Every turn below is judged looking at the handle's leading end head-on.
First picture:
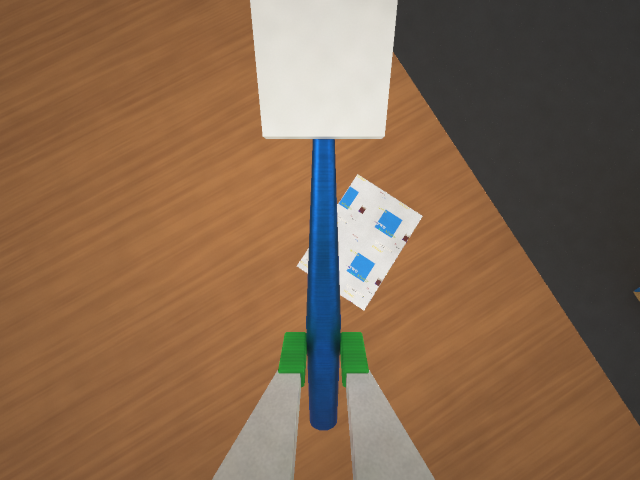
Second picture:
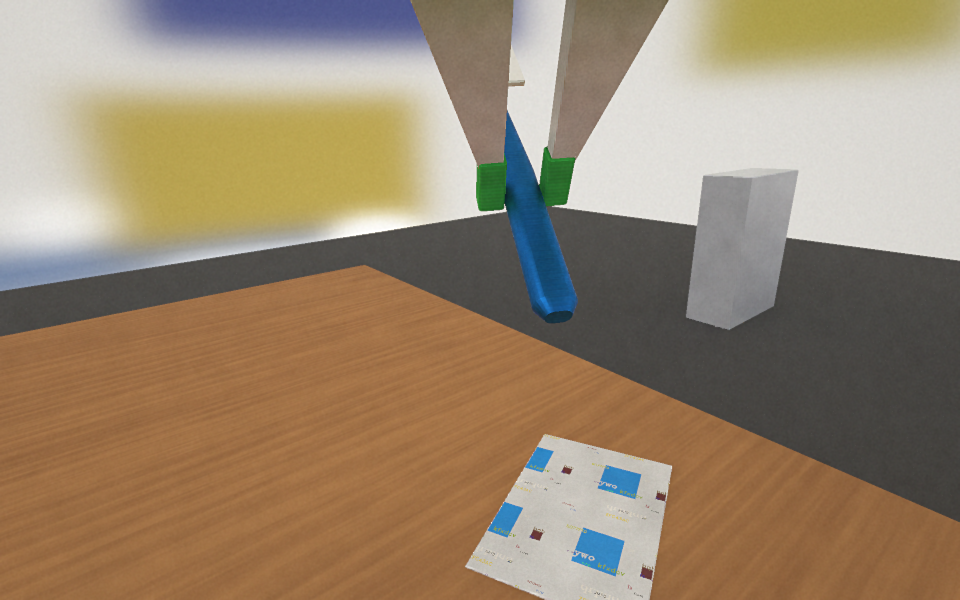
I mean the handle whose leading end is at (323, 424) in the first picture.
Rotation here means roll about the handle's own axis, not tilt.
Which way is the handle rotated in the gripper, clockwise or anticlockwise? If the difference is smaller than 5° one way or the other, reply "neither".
neither
